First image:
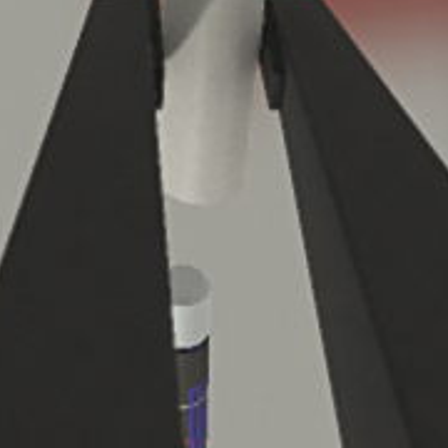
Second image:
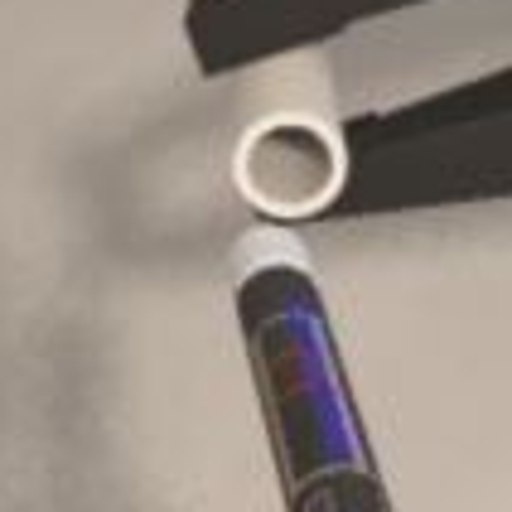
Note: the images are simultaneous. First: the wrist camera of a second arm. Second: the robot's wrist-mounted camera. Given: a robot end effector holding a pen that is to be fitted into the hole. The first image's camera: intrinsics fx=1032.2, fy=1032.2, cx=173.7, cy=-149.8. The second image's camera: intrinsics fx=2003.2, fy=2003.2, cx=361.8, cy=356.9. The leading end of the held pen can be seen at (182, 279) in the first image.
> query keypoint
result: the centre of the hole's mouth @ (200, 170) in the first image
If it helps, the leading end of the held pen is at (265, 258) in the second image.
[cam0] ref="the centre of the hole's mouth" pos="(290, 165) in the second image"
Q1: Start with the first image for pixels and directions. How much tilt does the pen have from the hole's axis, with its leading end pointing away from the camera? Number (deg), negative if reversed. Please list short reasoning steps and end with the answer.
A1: Leading end at (182, 279)
20 mm back along its center line: (181, 389)
If it were straight, that would be at (176, 380)
The difference has a component of 9.2 px toward the camera
At about 6.13 px/mm, that's 9.2 / 6.13 = 1.5 mm
Its back end leans asin(1.5 / 20) = 4° that way, so its leading end points away from the camera
=> 4
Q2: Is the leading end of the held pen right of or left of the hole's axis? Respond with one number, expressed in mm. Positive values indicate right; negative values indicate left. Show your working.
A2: Leading end at (182, 279), hole at (200, 170)
Gap along the axis ≈ 22.3 mm
Pushed straight in, it lands at (191, 152)
Its miss has a component of 10.3 px left
Scale that way ≈ 7.89 px/mm
Offset = 10.3 / 7.89 = 1.3 mm
=> -1.3
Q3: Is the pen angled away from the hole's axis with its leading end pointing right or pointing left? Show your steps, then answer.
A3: Leading end at (182, 279)
20 mm back along its center line: (181, 389)
If it were straight, that would be at (176, 380)
The difference has a component of 6.3 px right
At about 6.91 px/mm, that's 6.3 / 6.91 = 0.9 mm
Its back end leans asin(0.9 / 20) = 3° that way, so its leading end points left
=> left
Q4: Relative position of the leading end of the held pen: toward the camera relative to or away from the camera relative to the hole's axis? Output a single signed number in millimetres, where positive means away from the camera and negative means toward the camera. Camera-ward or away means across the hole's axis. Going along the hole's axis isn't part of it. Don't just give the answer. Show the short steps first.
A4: The first image: leading end at (182, 279), hole at (200, 170)
The second image: leading end at (265, 258), hole at (290, 165)
Let g be the gap along the axis, d the offset away from the first image's camera, and s the offset to the right in the first image
s ≈ -1.3 mm
In the first image it looks 14.4 mm out along the axis: 0.74 g - 0.67 d = 14.4
In the second image it looks -3.4 mm across the axis (right is positive): -0.94 d + 0.33 s = -3.4
Solving: g = 22.3 mm, d = 3.2 mm
=> 3.2
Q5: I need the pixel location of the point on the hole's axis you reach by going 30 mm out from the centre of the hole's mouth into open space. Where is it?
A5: (188, 339)
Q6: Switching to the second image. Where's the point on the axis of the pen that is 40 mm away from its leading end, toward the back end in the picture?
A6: (330, 480)
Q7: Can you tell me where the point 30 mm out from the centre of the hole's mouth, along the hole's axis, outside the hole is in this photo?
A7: (306, 291)
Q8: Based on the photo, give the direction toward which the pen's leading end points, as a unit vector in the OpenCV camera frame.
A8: [-0.17, -0.47, 0.87]
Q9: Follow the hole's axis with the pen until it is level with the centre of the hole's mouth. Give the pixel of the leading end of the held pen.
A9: (257, 167)
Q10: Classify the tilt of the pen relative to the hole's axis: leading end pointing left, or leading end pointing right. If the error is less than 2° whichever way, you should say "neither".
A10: left
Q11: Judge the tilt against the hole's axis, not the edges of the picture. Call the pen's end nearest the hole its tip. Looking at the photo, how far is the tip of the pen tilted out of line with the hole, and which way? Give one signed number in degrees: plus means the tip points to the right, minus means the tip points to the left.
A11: -5°
